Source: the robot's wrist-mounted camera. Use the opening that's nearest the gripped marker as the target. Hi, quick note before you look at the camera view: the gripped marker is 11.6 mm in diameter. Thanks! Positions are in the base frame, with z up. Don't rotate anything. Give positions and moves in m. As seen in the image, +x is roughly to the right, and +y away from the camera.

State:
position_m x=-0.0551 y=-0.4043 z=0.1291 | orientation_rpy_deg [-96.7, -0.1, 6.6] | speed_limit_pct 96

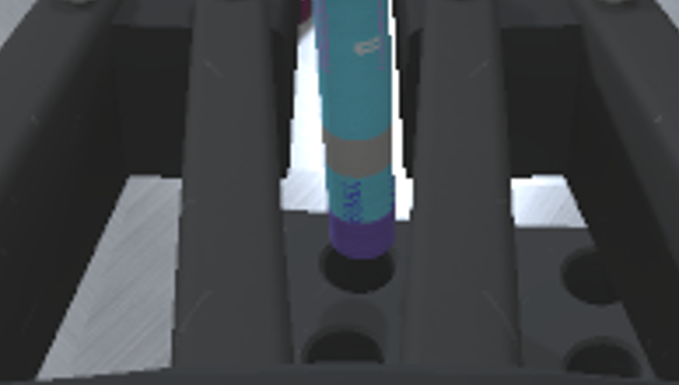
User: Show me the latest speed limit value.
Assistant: 96%
